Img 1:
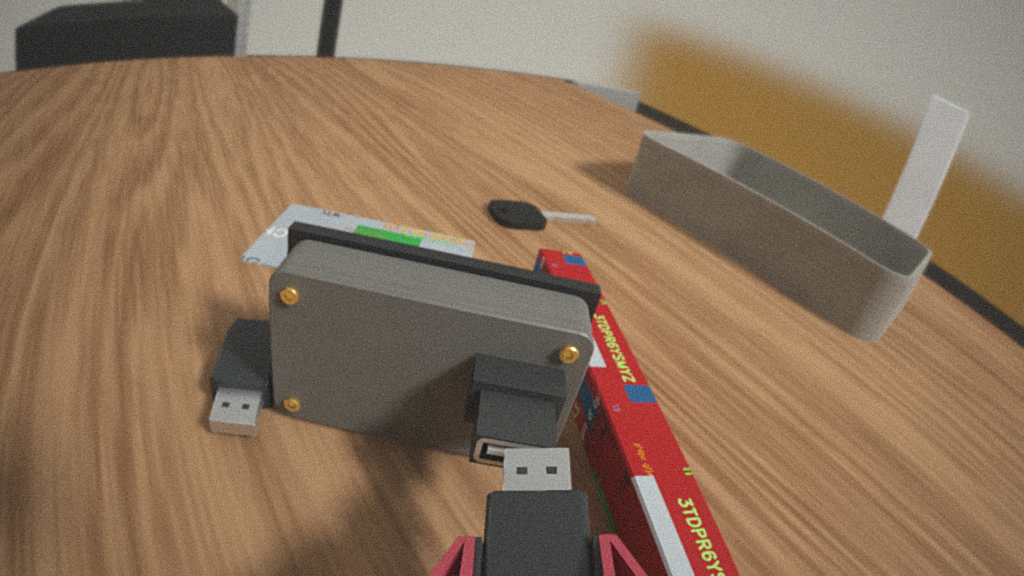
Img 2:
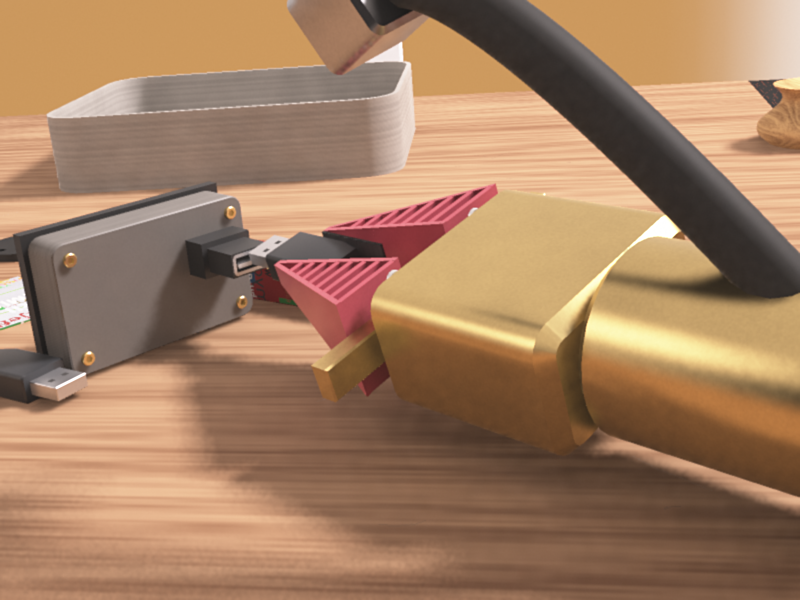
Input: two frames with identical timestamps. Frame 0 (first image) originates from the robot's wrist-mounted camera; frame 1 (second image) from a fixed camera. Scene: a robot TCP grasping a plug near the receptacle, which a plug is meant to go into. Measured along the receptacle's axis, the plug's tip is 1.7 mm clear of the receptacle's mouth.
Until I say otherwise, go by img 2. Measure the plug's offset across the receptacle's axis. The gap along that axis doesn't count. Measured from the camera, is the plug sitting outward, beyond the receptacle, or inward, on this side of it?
Outward

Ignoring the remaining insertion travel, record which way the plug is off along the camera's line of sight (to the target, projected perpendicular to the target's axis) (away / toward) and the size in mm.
Away, 2.3 mm

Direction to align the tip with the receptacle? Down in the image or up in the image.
down

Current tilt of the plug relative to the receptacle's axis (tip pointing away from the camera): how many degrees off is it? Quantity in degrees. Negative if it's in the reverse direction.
0

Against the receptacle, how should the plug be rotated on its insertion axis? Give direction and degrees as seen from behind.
Clockwise 15°

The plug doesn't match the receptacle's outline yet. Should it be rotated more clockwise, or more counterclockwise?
It should be rotated more clockwise.
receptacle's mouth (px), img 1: (512, 455)
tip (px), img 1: (536, 455)
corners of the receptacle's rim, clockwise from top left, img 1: (483, 441), (546, 452), (540, 468), (478, 458)
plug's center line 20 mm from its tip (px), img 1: (537, 543)
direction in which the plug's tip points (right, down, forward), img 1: [0.03, -0.51, 0.86]
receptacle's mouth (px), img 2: (251, 260)
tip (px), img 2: (263, 249)
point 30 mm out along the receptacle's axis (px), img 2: (311, 276)
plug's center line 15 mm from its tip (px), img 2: (292, 256)
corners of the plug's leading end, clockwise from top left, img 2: (247, 252), (274, 234), (278, 246), (252, 264)
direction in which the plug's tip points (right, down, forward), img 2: [-0.71, -0.19, 0.68]
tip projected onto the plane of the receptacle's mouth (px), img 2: (260, 248)
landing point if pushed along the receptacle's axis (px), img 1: (536, 449)
